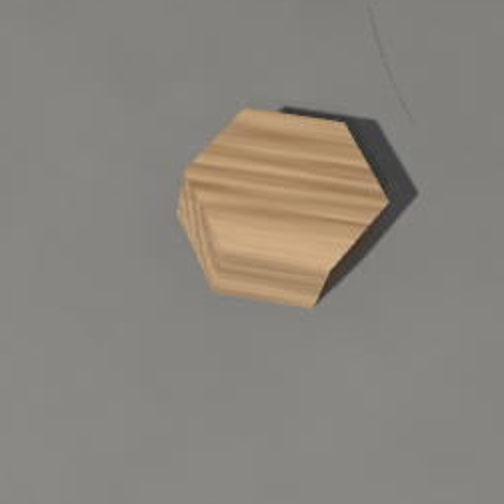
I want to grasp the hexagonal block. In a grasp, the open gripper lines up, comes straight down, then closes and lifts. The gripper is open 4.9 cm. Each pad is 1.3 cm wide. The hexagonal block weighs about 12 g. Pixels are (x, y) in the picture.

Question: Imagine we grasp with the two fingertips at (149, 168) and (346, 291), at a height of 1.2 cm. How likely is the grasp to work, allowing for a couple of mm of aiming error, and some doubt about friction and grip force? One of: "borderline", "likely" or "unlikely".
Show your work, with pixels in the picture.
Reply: Way in: clear.
The fingers overlap it by 0.5 cm from their tips.
Width at the pads: 3.6 cm
Once gripped, the pads press on it head-on.
Weight: about 12 g
Center of mass: (278, 207), 1.0 cm horizontally from the middle of where it's gripped
The pads can hold that.
Answer: likely
